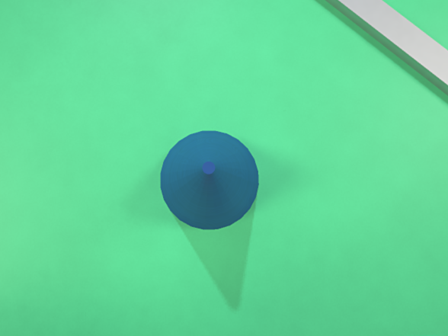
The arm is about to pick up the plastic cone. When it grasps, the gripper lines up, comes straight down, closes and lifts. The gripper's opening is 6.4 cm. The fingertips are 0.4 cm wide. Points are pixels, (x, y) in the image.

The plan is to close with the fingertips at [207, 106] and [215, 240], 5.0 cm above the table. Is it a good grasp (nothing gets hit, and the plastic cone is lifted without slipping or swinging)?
Yes
